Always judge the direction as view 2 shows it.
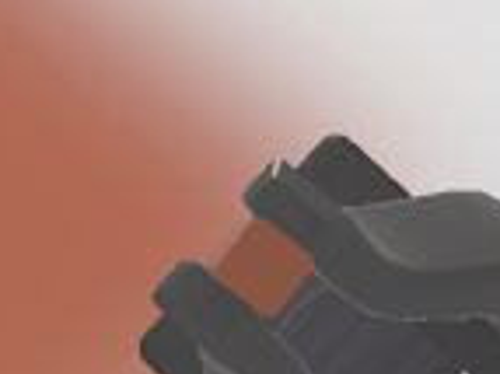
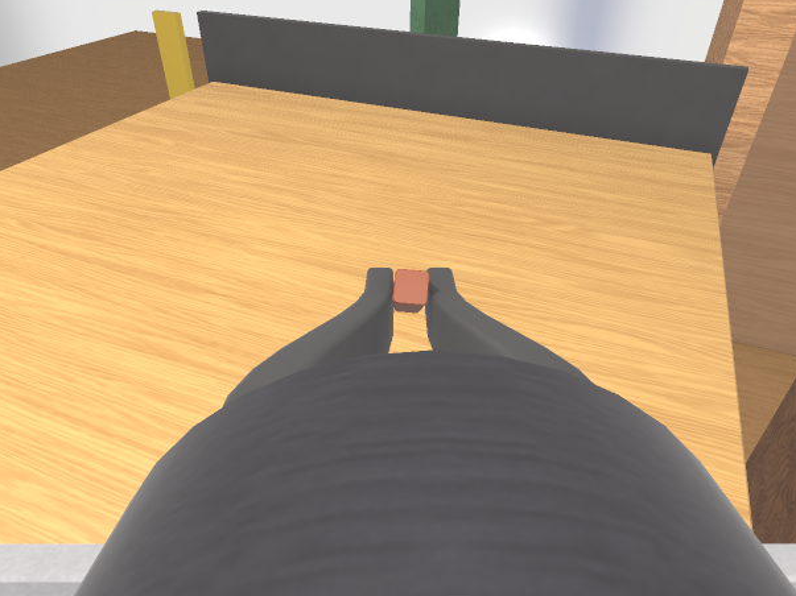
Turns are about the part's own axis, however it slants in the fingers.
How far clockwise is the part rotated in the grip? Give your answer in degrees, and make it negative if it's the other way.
5
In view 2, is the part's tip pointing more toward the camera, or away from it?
Away
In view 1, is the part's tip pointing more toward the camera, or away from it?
Toward
